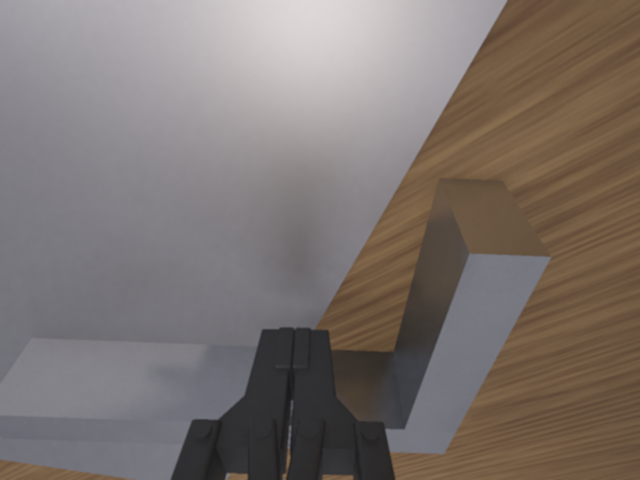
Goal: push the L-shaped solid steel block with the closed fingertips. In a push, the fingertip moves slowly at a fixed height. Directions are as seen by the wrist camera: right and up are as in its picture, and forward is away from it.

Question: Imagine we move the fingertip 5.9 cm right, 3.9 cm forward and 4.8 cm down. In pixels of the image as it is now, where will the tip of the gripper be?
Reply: [441, 435]

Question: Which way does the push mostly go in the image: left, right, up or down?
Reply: right

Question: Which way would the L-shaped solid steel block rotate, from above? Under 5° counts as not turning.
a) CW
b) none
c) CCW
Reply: a
